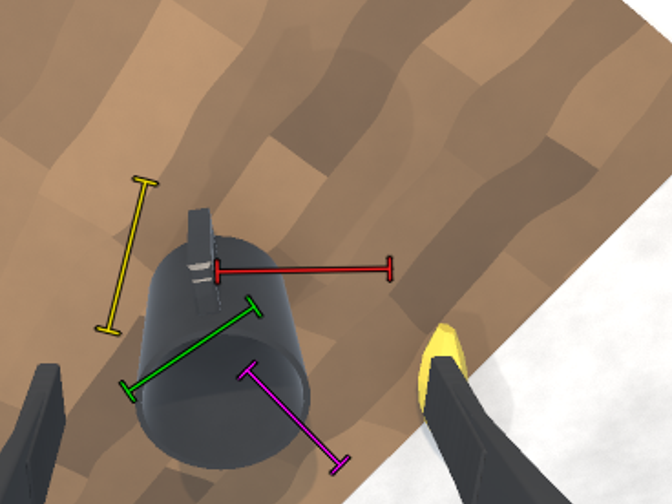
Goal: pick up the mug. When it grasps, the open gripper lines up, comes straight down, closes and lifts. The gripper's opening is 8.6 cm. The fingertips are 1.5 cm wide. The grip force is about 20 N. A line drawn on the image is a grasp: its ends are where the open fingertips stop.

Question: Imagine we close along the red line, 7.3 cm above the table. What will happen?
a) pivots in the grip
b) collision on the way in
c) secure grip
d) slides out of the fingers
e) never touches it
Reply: b
